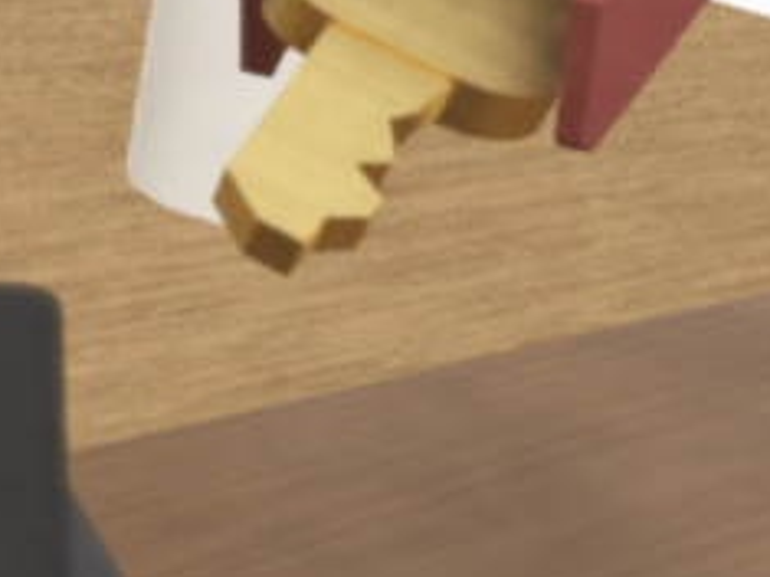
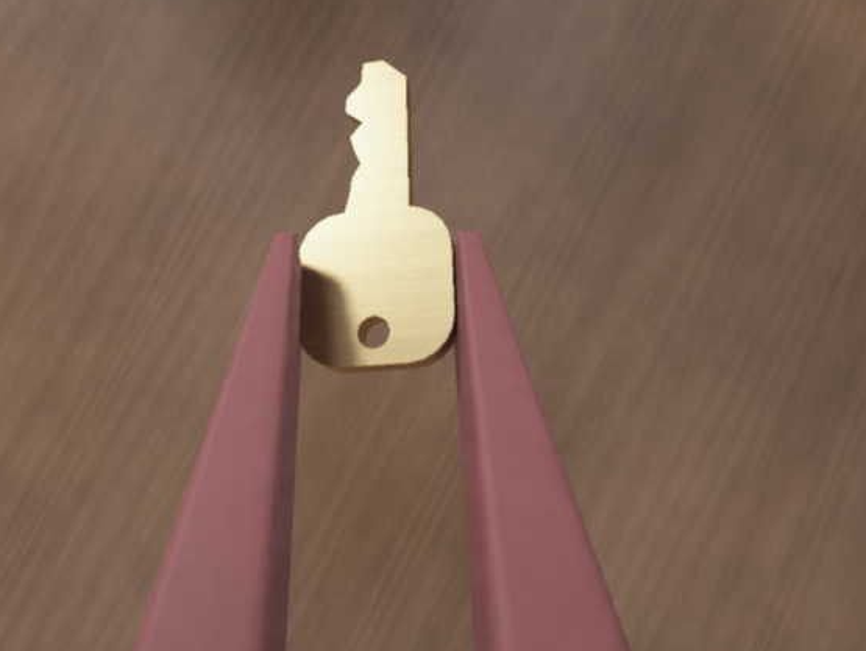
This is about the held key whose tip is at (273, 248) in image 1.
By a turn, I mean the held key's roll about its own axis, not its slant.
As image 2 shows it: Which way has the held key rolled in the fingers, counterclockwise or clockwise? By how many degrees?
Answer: Counterclockwise, 15.5 degrees
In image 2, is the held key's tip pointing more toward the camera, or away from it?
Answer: Away
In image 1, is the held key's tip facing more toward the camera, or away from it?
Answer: Toward
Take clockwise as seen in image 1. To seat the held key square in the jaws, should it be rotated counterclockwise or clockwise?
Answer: Counterclockwise
